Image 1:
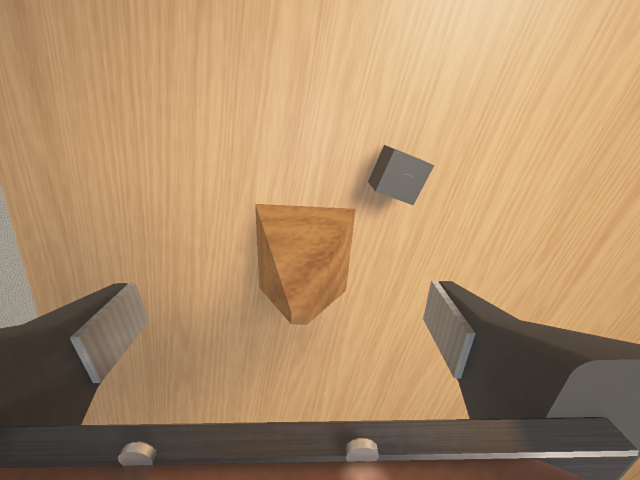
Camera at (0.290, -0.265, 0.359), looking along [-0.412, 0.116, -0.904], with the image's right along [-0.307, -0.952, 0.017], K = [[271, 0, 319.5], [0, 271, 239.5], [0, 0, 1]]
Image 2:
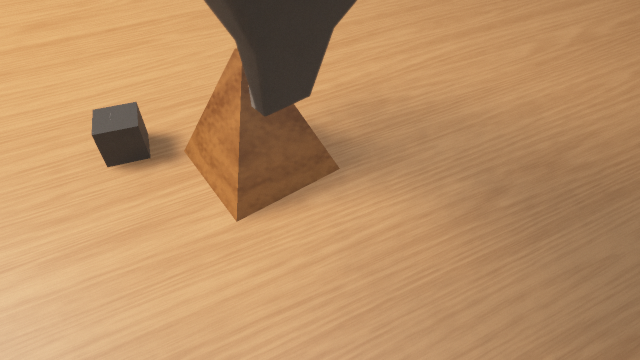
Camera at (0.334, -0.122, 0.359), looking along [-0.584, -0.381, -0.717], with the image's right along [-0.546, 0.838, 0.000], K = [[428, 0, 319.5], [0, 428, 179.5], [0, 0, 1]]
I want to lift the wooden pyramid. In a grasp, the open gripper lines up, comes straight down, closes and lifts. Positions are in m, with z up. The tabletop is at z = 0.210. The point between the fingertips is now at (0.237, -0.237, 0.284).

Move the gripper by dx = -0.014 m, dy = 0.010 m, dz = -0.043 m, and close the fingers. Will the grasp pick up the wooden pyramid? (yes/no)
yes

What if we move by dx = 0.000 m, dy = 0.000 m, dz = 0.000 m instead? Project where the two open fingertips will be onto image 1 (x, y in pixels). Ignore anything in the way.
(142, 301) and (426, 299)

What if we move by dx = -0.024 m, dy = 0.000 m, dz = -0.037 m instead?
(213, 291) and (405, 290)

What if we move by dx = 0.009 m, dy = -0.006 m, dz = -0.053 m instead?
(203, 217) and (396, 216)

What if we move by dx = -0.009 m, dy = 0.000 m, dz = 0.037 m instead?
(75, 436) and (490, 429)

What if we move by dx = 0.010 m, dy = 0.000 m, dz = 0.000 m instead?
(125, 278) and (421, 276)

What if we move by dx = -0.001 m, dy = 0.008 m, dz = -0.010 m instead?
(143, 293) and (396, 291)

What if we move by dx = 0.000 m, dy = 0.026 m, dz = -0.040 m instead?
(144, 262) and (343, 261)
